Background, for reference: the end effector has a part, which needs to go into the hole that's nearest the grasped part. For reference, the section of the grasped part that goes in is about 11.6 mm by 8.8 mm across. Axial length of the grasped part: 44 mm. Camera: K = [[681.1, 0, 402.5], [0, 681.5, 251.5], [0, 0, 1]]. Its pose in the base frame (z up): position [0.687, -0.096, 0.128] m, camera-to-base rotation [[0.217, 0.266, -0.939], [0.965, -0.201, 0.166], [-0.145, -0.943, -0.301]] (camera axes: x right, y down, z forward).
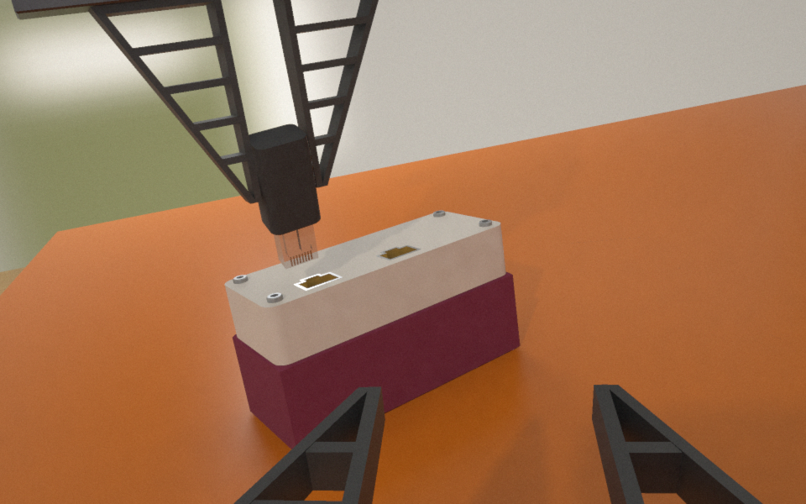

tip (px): (298, 259)
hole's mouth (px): (318, 281)
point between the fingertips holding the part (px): (286, 193)
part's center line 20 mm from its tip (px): (289, 207)
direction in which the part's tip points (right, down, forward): [0.06, 0.82, 0.57]
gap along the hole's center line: 10 mm
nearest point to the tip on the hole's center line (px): (313, 254)
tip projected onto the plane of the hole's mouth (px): (304, 285)
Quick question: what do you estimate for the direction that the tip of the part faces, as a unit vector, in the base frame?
[-0.30, -0.01, -0.95]
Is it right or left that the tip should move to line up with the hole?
right
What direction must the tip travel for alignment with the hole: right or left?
right
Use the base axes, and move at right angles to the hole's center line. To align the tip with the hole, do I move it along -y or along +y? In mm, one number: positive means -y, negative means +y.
-5
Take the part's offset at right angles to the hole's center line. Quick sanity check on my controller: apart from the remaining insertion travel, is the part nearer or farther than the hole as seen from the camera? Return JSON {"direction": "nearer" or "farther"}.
{"direction": "nearer"}
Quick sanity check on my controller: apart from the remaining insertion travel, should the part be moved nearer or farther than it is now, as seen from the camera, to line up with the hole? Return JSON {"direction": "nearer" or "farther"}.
{"direction": "farther"}
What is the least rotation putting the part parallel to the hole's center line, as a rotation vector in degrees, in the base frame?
[1, -18, 0]
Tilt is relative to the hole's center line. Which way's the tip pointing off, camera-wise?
Away from the camera.
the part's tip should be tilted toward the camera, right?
yes
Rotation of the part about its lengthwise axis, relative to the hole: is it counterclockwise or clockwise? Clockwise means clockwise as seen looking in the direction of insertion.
clockwise
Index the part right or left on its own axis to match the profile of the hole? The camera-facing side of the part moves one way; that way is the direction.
right
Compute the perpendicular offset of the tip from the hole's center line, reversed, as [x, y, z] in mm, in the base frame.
[-1.8, 5.0, 0.0]
